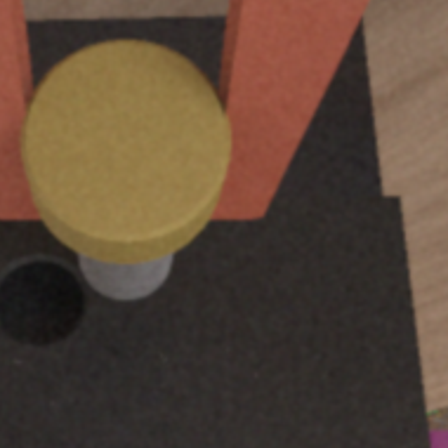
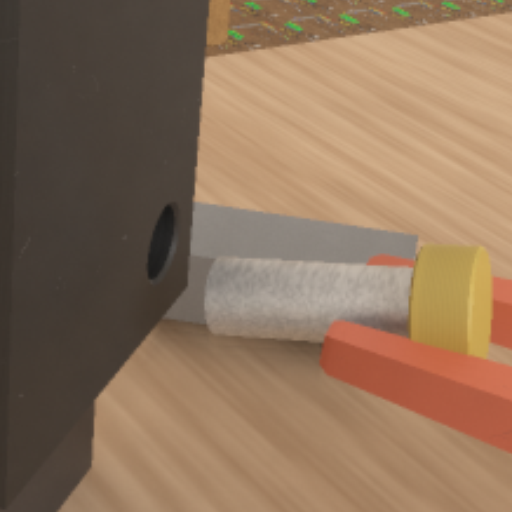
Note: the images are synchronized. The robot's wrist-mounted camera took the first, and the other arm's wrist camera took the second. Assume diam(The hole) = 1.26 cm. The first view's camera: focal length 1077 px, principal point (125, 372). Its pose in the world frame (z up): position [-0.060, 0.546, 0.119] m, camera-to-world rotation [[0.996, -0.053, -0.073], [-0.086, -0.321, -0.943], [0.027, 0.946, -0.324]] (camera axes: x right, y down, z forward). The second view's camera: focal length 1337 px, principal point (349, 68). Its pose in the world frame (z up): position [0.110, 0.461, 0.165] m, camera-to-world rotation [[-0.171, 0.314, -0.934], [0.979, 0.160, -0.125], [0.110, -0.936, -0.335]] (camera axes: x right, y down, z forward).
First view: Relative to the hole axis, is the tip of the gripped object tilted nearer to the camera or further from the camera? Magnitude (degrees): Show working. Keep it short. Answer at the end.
If it were straight, the gripped object would be seen about 25° from end-on
It's seen about 15° from end-on
Its tail end leans 25 - 15 = 10° nearer to the camera, so its tip points further from the camera
Answer: further, 10°
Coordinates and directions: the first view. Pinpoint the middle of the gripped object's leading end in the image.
(125, 254)
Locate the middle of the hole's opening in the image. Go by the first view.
(39, 299)
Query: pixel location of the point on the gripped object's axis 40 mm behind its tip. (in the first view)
(125, 142)
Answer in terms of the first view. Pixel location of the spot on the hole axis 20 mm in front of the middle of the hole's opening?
(26, 236)
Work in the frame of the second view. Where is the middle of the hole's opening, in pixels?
(164, 243)
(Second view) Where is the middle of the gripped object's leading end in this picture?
(218, 295)
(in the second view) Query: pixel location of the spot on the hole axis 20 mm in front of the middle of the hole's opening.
(278, 269)
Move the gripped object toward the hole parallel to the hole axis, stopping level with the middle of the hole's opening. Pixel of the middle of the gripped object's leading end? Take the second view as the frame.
(134, 275)
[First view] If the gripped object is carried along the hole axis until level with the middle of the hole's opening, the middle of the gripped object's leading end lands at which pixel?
(125, 297)
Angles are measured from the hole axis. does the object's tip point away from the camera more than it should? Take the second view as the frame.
yes
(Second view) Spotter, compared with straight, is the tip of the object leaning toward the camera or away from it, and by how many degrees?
Away from the camera, 5°
